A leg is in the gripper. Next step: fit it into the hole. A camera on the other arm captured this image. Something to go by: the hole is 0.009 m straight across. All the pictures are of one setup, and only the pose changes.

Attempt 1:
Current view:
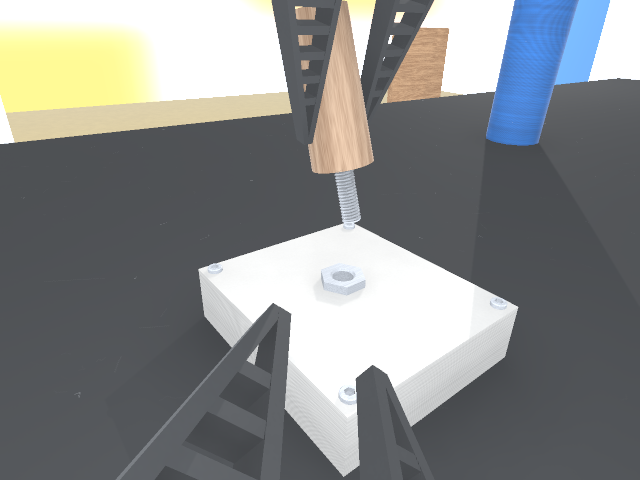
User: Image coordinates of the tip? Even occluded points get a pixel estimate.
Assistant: (351, 220)
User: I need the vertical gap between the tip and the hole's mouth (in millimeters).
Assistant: 23.0

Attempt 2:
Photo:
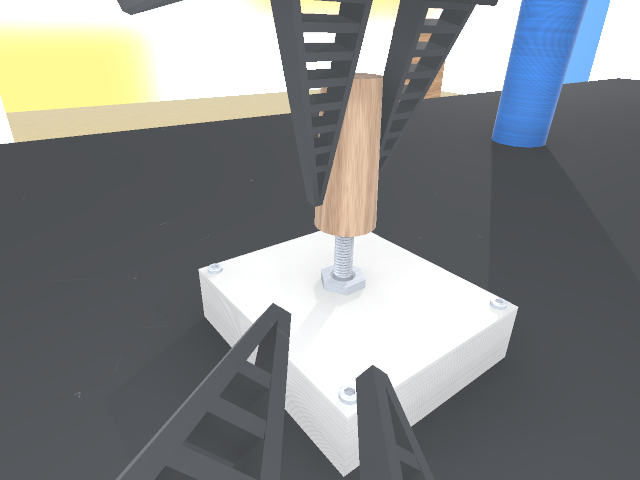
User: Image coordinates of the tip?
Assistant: (343, 273)
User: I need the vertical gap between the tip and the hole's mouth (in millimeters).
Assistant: 0.7

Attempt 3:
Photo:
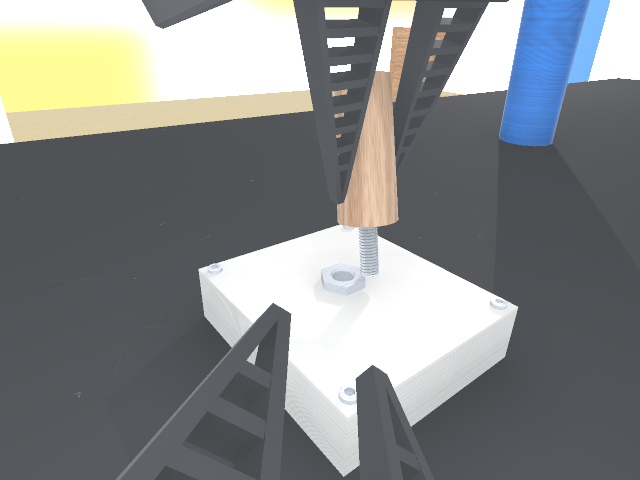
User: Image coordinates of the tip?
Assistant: (369, 273)
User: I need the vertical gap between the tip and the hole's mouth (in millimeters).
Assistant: 1.4
